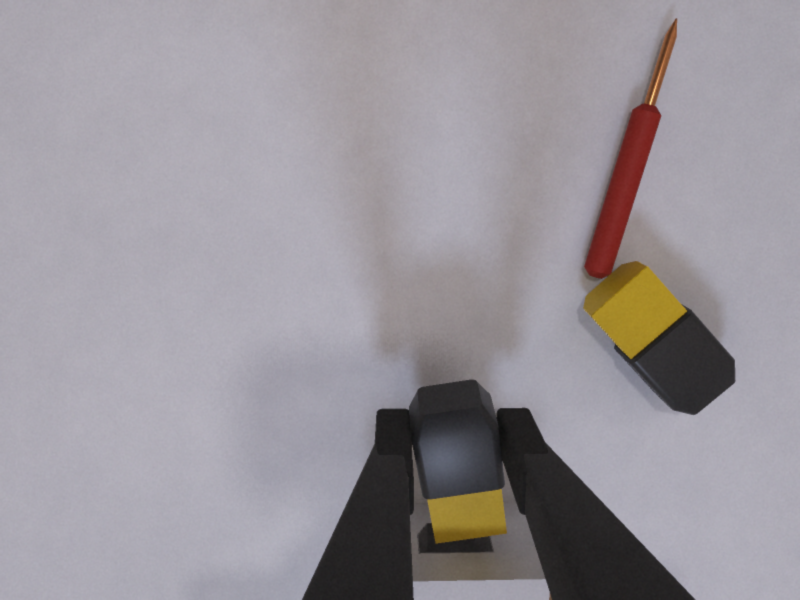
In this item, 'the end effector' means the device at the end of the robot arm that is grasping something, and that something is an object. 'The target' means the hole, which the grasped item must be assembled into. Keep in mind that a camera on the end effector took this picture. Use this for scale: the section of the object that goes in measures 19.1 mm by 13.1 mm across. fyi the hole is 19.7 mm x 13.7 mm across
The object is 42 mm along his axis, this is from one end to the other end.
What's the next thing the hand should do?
Tilt the object's back end 7.6° right and 15.1° away from the camera, pivoting on its tip. Shift the object 3.9 mm left and 0.7 mm away from the camera. Then slide it straight in.
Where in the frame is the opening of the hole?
(453, 537)
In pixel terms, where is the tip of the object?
(468, 520)
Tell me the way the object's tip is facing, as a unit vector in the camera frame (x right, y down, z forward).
[0.16, 0.87, 0.46]
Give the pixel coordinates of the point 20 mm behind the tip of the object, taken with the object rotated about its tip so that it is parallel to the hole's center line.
(470, 453)
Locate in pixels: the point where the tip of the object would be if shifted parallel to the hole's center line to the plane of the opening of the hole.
(468, 539)
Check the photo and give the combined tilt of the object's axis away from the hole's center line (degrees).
16.9
